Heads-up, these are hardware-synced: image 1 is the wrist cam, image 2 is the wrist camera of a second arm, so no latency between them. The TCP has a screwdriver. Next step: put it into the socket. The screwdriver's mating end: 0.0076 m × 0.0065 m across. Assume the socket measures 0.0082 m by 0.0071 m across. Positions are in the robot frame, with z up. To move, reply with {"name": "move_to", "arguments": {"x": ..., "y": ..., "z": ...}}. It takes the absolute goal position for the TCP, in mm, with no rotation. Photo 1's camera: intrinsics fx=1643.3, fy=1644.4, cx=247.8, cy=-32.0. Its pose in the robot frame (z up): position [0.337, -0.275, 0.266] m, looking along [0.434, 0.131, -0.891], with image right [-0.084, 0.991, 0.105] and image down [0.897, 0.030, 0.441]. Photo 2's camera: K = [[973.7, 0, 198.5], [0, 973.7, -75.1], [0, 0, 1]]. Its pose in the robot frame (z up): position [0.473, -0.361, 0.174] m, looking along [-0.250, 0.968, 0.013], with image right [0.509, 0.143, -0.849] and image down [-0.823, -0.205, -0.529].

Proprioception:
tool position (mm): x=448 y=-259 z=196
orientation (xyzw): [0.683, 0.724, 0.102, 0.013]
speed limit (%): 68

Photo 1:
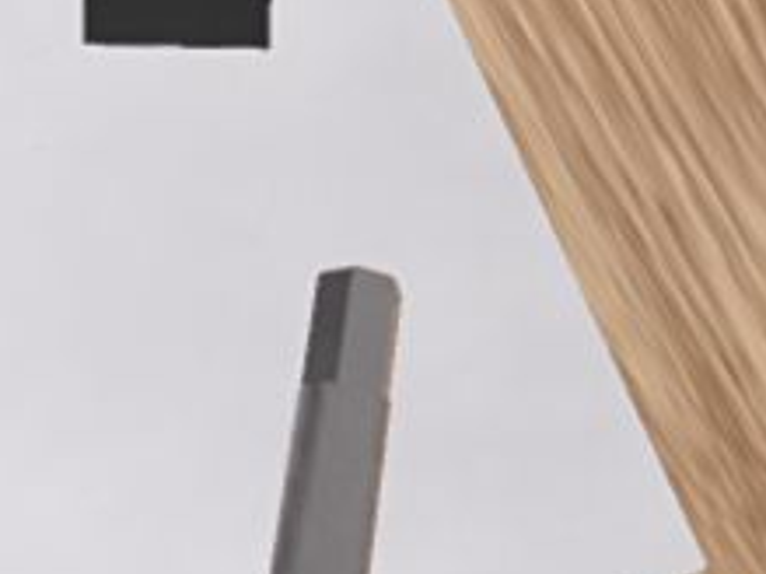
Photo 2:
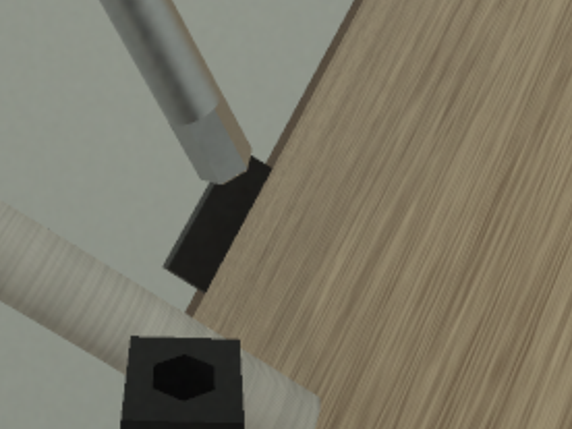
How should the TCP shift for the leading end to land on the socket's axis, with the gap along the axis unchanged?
{"name": "move_to", "arguments": {"x": 447, "y": -275, "z": 198}}
